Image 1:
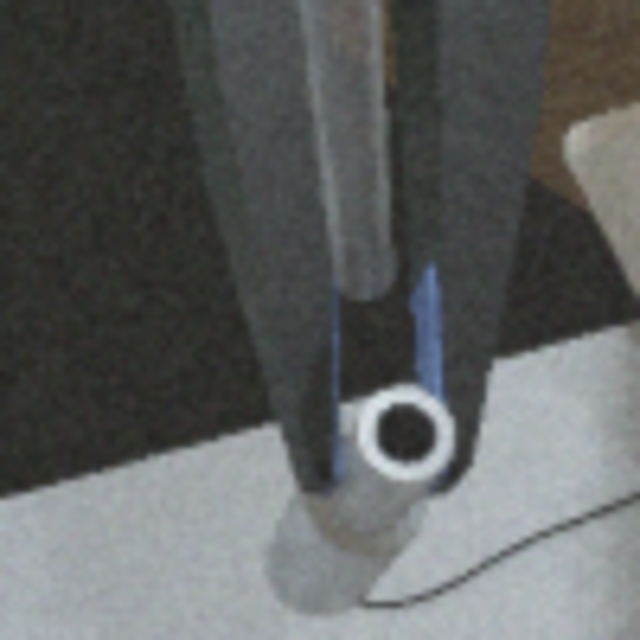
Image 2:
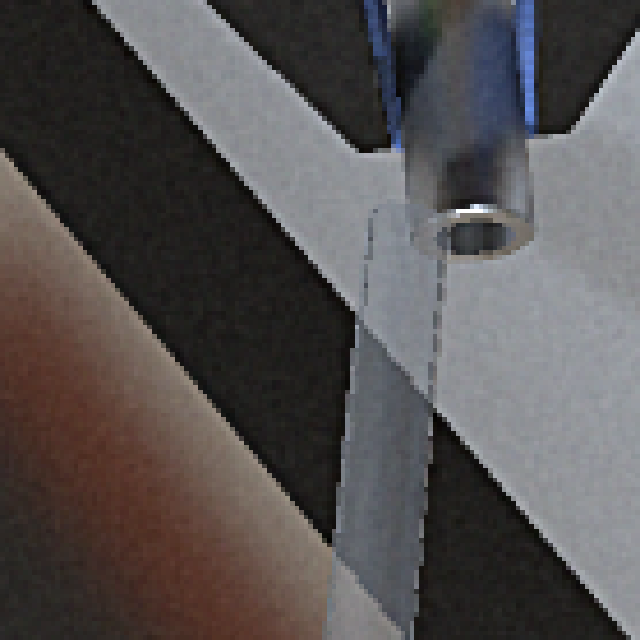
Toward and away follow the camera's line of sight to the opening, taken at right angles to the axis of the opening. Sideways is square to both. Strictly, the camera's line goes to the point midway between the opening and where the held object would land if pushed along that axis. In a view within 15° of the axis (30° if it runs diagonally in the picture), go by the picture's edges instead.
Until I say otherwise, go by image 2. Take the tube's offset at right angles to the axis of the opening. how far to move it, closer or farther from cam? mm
farther, 19.7 mm

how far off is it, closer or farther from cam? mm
closer, 19.7 mm

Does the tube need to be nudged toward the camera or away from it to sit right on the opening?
Away from it

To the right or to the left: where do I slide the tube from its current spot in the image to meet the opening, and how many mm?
To the right, 6.2 mm

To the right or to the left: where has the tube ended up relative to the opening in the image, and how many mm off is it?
To the left, 6.2 mm

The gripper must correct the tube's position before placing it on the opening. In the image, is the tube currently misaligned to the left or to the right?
To the left

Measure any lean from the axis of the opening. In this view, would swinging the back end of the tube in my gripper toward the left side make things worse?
Yes

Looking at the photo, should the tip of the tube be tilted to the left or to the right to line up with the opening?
To the left.

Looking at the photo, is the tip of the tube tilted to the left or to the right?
To the right.
